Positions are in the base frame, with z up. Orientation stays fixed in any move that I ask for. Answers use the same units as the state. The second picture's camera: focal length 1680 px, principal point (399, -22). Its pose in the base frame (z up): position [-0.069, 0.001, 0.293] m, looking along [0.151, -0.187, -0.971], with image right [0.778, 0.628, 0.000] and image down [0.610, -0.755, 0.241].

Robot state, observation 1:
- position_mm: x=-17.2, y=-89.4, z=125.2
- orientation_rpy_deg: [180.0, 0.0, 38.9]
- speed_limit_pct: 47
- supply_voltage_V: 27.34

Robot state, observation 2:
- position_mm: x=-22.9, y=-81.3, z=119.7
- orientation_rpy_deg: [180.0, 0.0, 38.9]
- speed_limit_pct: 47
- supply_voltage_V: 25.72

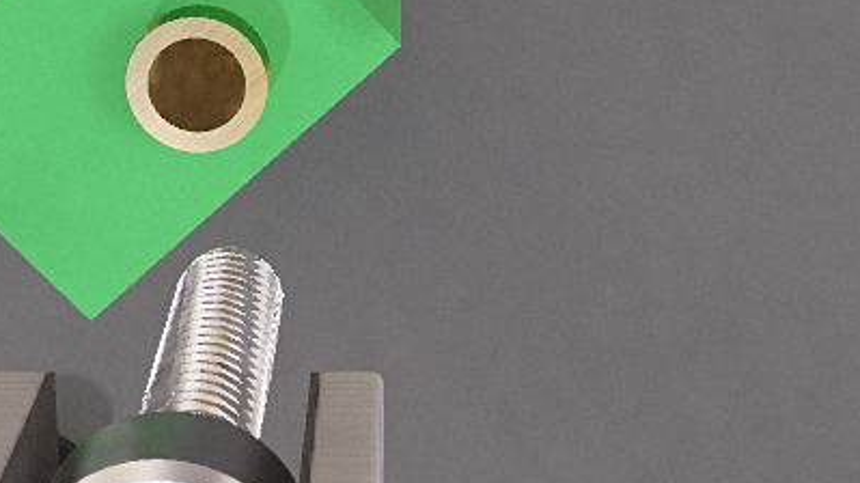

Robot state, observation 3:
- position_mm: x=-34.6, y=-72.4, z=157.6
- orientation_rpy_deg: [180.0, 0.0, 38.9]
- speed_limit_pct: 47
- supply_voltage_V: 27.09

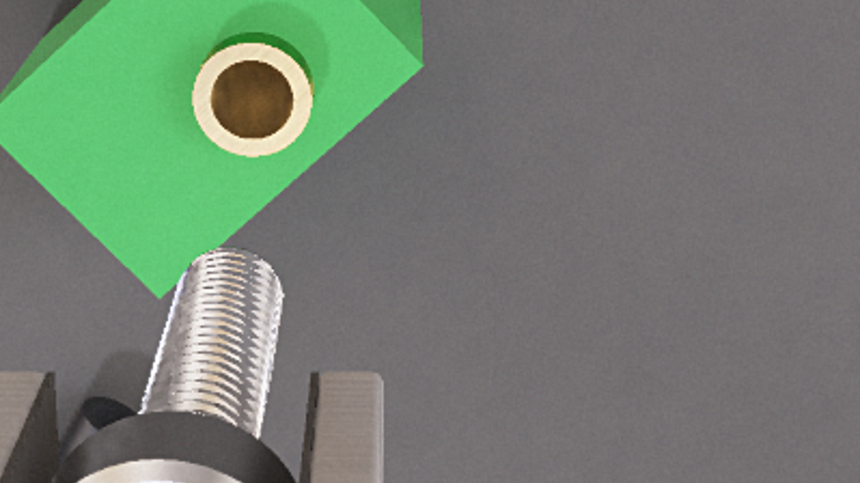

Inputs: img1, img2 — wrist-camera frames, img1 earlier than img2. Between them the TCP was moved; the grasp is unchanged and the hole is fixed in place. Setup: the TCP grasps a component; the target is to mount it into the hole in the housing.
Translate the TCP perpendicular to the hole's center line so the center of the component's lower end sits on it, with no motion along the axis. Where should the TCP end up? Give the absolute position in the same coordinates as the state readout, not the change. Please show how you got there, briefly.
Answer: Now at x=-34.6, y=-72.4, z=157.6
Move by x=-3.6, y=-0.3, z=0.0
x: -34.6 - 3.6 = -38.2
y: -72.4 - 0.3 = -72.7
z: 157.6 + 0.0 = 157.6
So: x=-38.2, y=-72.7, z=157.6
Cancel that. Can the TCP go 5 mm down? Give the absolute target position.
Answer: x=-34.6, y=-72.4, z=152.6
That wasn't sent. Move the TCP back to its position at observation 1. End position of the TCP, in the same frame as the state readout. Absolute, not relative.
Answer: x=-17.2, y=-89.4, z=125.2
